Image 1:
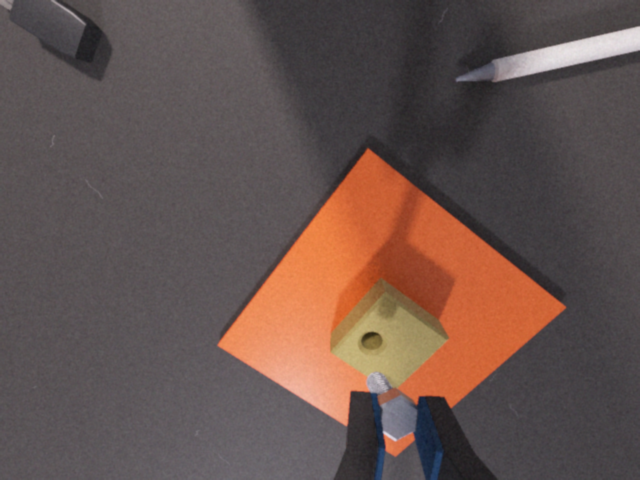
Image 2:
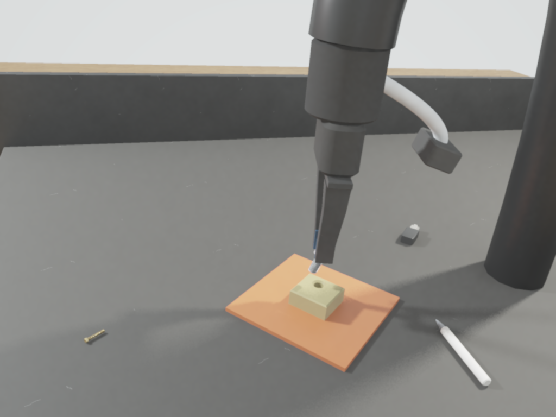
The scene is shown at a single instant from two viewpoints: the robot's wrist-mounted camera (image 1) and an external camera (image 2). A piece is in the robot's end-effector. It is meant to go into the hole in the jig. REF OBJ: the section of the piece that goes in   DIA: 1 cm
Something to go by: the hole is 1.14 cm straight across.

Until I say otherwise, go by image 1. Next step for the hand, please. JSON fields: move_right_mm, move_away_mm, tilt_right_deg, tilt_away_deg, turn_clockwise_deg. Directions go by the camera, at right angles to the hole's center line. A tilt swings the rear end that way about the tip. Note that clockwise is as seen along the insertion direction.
{"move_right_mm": 1.7, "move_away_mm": -8.8, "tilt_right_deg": -11, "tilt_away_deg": 14, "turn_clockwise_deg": 0}

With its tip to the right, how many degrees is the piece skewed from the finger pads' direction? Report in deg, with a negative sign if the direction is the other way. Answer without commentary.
-8
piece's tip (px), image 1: (376, 381)
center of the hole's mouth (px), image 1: (372, 343)
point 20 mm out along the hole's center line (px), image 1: (377, 369)
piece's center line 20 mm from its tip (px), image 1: (389, 404)
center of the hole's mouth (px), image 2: (318, 283)
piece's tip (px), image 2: (312, 270)
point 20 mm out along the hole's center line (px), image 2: (320, 268)
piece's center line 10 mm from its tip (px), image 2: (316, 264)
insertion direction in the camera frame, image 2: [-0.08, 0.89, 0.45]
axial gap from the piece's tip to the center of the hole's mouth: 17 mm
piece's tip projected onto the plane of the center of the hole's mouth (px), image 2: (310, 283)
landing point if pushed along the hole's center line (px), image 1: (371, 357)
